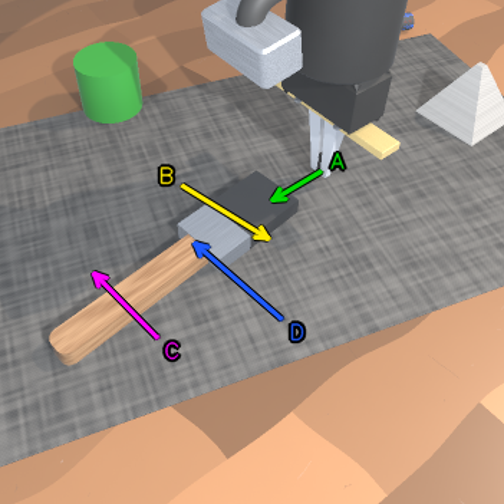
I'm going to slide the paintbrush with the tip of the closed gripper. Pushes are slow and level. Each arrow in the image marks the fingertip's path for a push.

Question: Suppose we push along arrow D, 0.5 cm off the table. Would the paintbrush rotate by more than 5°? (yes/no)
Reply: yes
